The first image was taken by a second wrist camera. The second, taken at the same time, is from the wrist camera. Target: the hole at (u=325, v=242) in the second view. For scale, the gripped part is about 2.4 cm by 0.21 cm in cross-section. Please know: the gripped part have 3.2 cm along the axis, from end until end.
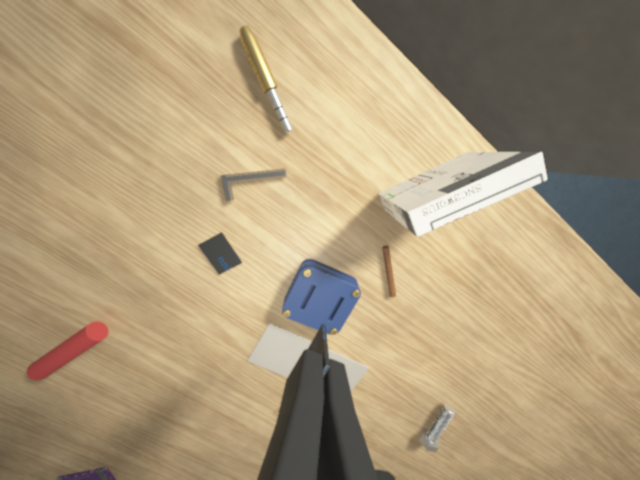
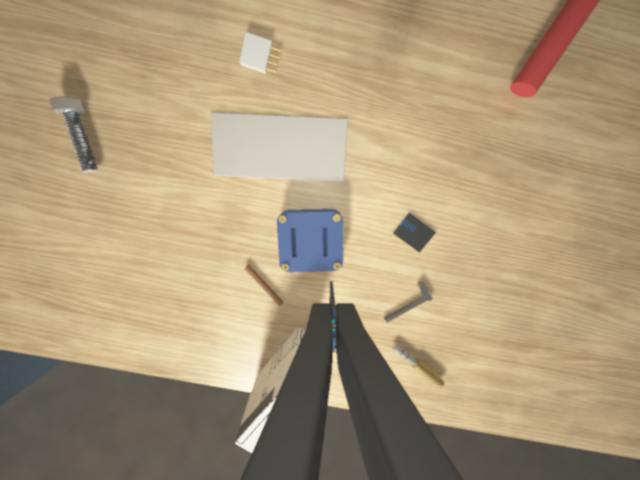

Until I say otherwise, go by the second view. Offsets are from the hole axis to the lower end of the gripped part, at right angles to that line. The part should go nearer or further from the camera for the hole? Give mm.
Nearer, 17 mm.
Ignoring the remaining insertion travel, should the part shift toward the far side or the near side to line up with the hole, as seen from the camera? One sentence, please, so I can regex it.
It should shift toward the near side.
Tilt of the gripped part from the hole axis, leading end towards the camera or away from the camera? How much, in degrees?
Towards, 3°
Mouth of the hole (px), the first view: (307, 297)
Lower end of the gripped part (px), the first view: (314, 340)
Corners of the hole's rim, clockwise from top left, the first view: (312, 284), (315, 286), (303, 310), (299, 308)
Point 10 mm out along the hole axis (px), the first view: (307, 304)
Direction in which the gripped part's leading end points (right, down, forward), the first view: [-0.04, -0.28, 0.96]
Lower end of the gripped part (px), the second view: (330, 299)
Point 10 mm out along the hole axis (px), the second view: (325, 245)
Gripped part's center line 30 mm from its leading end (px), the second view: (333, 329)
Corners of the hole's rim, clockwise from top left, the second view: (322, 227), (326, 227), (327, 256), (323, 256)
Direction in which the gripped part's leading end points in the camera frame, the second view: [0.00, -0.28, 0.96]
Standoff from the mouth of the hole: 73 mm
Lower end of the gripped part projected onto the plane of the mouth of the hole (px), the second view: (327, 261)
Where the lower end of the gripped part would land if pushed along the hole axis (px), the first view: (314, 280)
